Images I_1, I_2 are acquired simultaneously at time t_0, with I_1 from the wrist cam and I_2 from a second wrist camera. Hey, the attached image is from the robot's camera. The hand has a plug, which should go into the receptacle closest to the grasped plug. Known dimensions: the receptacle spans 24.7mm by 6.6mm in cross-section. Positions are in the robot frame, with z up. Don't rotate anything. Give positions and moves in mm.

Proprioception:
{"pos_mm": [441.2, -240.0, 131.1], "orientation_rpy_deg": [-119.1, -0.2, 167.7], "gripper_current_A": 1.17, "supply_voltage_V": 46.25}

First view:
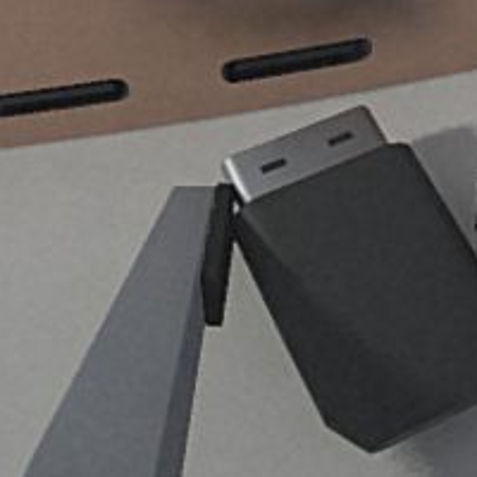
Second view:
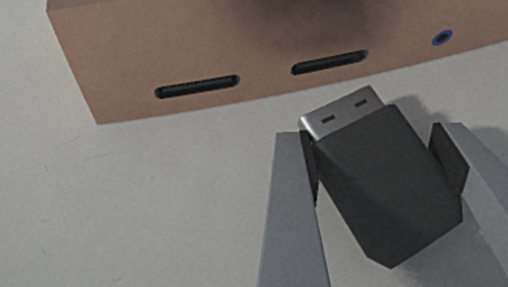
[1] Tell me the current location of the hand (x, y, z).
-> [441.2, -240.0, 131.1]
